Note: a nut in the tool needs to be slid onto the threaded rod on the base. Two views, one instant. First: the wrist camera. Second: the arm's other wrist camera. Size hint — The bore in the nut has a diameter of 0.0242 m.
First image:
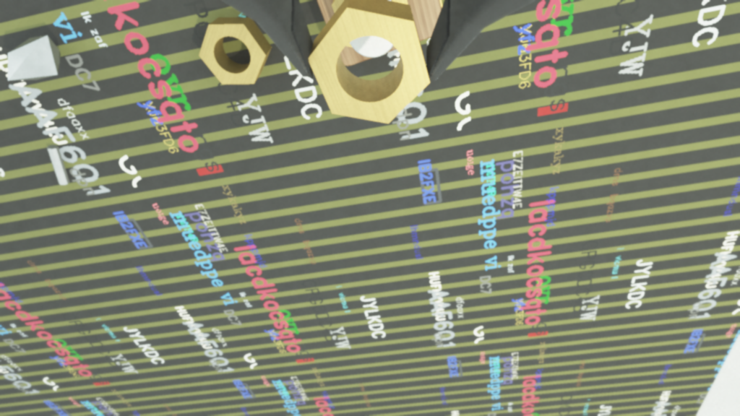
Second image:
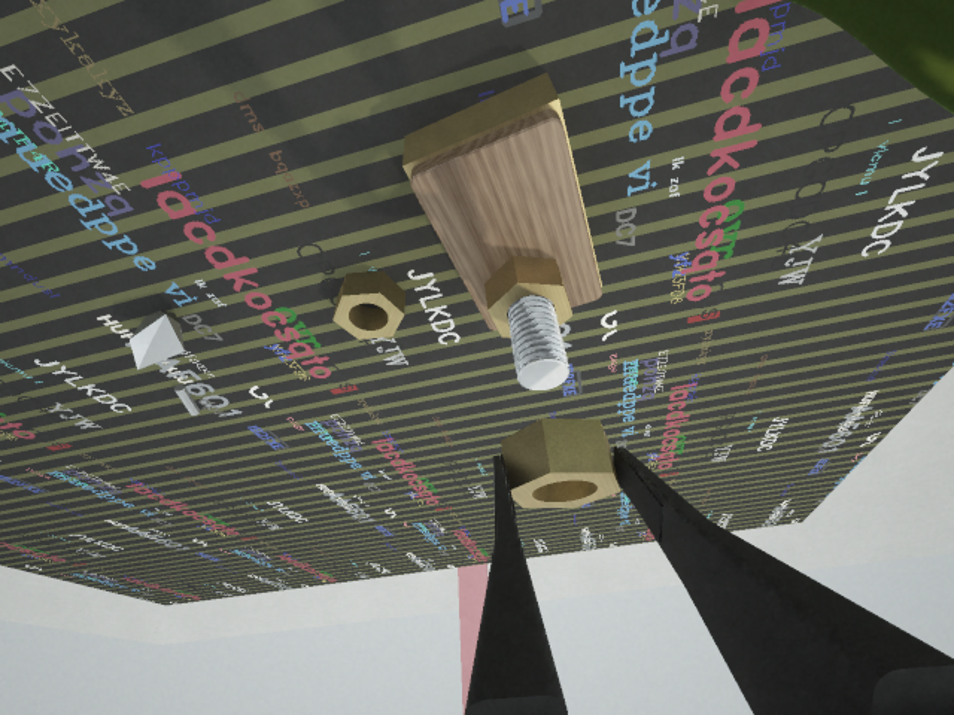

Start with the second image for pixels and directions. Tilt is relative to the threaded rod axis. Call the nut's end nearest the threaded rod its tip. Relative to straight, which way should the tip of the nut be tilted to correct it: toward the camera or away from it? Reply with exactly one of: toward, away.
away
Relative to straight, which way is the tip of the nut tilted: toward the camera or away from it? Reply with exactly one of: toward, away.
toward
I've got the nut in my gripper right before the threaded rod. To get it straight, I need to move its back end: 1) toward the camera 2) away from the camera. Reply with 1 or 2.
1
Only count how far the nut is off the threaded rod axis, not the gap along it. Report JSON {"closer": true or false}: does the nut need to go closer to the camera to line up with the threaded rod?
{"closer": false}
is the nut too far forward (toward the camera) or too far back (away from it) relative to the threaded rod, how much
too far forward, 1 mm
